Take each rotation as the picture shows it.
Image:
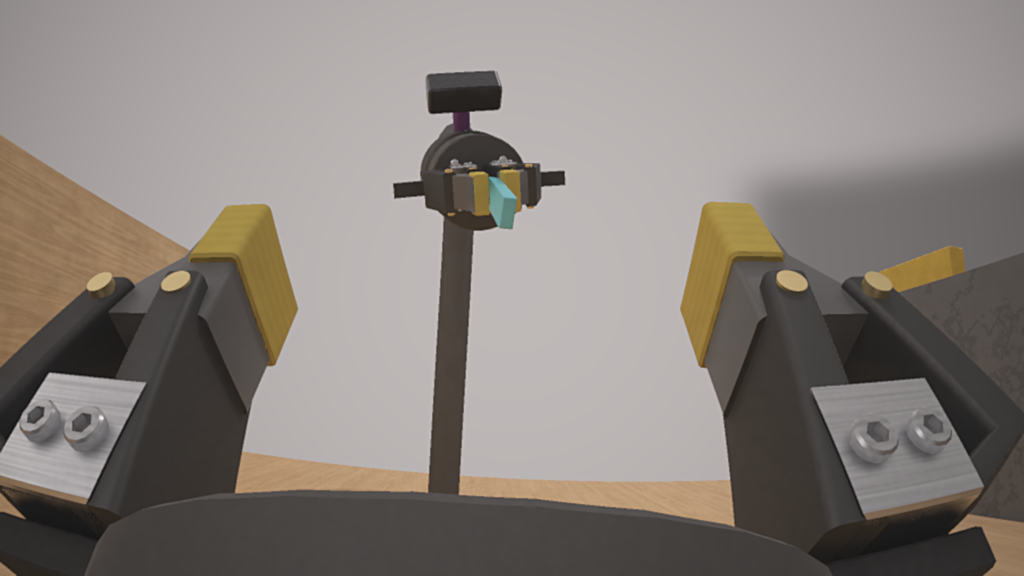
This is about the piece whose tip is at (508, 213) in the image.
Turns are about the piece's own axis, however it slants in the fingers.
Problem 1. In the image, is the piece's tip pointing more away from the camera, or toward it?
Toward

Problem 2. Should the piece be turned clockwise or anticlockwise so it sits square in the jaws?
Anticlockwise
